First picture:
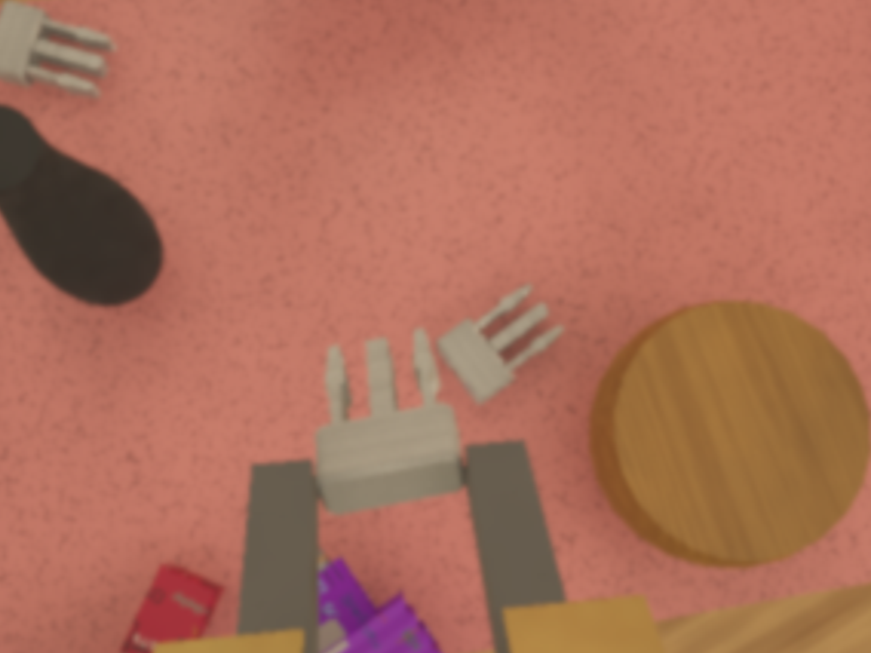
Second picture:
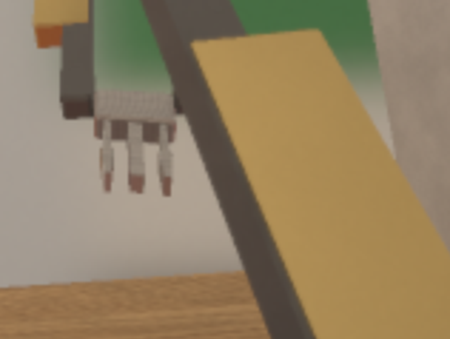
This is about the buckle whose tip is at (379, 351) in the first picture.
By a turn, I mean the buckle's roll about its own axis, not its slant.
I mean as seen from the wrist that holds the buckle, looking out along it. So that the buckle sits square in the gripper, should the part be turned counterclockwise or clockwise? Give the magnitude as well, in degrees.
clockwise, 8°
